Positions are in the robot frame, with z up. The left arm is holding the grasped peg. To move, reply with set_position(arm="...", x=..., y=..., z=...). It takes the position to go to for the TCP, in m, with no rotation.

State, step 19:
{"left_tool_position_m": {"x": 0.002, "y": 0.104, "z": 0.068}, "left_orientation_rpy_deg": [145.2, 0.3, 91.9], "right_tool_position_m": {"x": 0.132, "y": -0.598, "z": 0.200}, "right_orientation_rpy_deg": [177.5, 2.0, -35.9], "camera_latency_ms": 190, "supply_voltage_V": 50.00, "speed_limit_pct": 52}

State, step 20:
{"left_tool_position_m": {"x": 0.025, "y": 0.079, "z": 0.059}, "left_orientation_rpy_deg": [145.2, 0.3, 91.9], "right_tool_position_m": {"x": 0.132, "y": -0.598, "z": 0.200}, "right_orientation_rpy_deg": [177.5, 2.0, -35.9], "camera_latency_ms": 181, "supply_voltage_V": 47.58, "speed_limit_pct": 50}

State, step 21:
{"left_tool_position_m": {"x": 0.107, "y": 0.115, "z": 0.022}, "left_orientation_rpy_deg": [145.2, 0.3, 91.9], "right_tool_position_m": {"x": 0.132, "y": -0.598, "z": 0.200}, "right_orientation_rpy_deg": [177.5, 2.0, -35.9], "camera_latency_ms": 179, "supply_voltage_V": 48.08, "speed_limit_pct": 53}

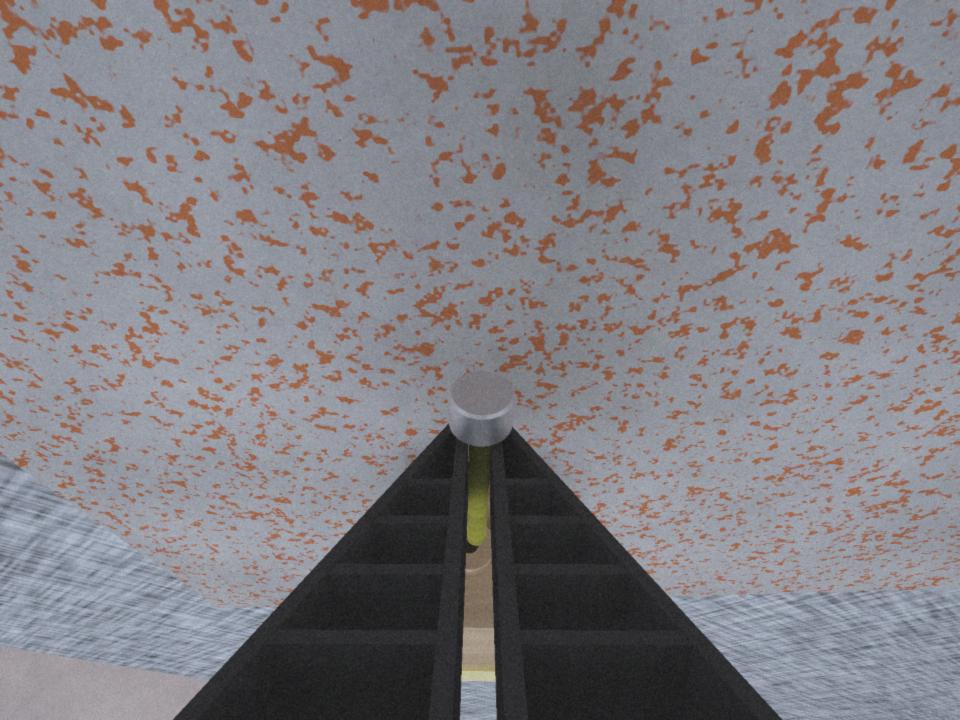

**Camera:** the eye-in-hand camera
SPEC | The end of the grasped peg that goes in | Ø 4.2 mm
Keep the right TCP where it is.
set_position(arm="right", x=0.132, y=-0.598, z=0.200)
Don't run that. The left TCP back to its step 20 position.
set_position(arm="left", x=0.025, y=0.079, z=0.059)
